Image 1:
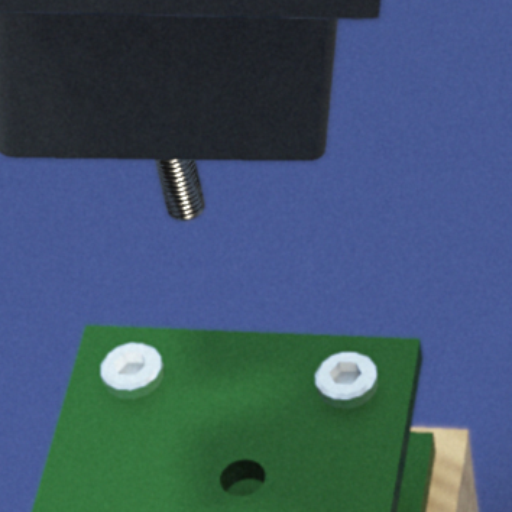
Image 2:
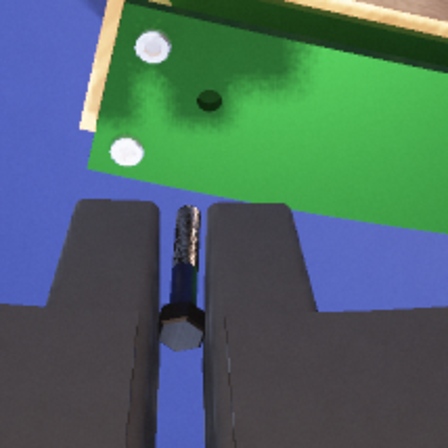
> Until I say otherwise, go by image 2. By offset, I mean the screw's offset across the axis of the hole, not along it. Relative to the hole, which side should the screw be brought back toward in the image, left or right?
Right
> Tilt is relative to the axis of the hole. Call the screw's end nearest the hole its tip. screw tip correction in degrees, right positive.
-2.0
